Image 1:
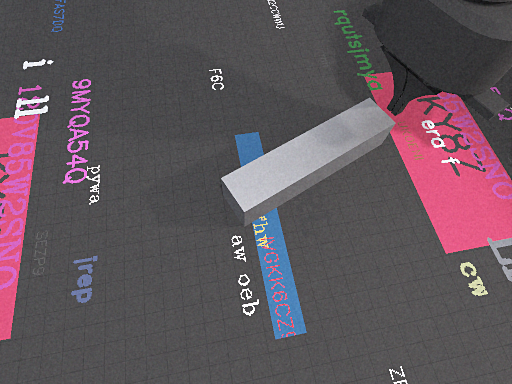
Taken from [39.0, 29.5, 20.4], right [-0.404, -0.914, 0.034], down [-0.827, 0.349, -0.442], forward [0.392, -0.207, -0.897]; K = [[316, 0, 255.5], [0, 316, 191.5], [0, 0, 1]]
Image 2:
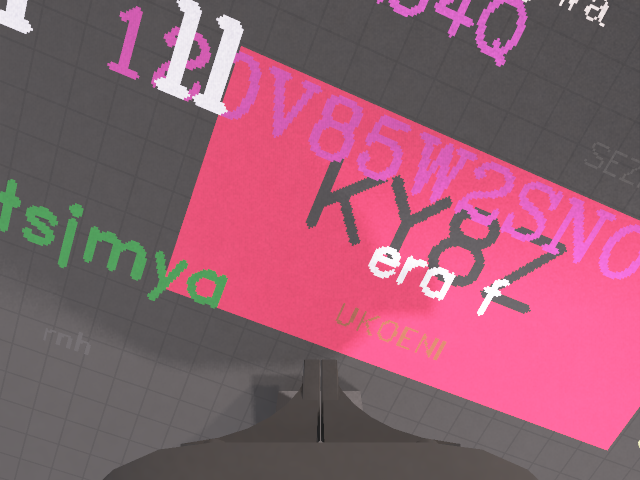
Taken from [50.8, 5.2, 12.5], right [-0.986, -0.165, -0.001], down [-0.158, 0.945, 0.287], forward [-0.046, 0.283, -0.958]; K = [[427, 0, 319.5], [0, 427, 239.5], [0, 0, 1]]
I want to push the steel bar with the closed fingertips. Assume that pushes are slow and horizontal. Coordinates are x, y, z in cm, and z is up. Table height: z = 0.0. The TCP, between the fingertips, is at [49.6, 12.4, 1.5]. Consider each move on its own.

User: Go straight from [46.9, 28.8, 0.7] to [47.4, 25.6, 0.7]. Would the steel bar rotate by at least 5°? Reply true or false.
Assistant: false

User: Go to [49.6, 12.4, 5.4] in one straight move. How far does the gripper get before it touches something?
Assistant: All the way

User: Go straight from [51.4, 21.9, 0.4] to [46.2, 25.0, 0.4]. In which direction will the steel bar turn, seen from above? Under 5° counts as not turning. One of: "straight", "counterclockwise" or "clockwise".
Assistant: counterclockwise

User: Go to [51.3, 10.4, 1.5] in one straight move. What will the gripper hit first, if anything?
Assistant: Nothing

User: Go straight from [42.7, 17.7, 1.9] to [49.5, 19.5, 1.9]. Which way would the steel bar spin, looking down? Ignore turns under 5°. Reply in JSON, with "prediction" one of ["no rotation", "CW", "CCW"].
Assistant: {"prediction": "CCW"}

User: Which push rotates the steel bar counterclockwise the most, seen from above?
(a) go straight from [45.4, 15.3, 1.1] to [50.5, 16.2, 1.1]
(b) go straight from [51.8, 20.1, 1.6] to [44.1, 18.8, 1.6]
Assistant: (a)

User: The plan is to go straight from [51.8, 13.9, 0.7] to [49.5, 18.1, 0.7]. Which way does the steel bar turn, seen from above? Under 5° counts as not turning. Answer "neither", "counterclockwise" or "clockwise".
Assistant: clockwise

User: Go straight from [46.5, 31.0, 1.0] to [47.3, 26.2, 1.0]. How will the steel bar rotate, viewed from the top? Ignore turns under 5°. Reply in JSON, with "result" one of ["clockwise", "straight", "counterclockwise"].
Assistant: {"result": "straight"}

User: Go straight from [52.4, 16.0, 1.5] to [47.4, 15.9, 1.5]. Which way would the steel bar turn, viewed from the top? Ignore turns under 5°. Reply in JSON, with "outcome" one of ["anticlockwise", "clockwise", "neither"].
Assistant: {"outcome": "clockwise"}

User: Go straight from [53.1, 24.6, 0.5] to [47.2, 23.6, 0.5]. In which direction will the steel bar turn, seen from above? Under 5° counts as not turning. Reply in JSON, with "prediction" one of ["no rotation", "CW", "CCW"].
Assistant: {"prediction": "CCW"}

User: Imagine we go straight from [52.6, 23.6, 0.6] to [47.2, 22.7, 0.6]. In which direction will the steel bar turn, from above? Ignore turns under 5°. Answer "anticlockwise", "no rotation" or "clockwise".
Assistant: anticlockwise

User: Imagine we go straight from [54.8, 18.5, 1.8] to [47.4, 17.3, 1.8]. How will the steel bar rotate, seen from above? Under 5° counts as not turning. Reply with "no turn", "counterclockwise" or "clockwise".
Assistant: clockwise

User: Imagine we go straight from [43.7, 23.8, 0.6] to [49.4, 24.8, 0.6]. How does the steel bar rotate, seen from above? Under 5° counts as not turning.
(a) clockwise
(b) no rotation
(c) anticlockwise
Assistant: a
